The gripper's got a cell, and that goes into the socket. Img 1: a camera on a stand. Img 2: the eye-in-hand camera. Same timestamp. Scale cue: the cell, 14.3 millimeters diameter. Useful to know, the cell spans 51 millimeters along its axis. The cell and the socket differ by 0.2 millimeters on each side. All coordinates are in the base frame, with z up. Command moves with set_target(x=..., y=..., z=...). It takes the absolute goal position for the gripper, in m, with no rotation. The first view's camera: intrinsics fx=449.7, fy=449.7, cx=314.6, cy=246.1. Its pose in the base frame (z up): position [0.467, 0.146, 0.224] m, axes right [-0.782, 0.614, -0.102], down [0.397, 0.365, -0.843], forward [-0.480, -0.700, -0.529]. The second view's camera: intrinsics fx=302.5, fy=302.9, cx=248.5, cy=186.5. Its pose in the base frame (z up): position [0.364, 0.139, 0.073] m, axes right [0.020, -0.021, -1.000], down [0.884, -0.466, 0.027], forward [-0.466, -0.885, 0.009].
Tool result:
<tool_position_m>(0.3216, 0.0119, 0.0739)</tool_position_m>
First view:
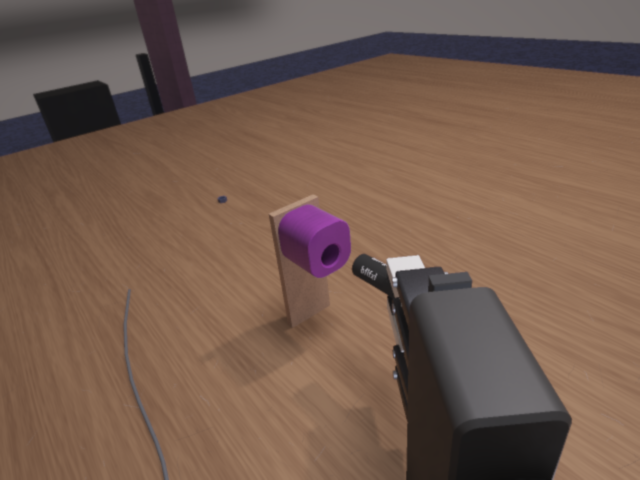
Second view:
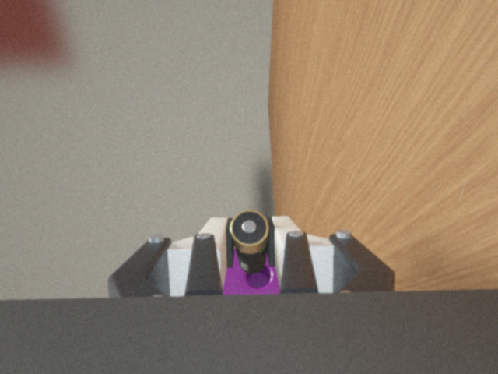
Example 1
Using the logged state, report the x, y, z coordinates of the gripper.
(0.3216, 0.0119, 0.0739)
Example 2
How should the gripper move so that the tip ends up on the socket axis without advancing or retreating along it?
set_target(x=0.3241, y=0.0119, z=0.0705)
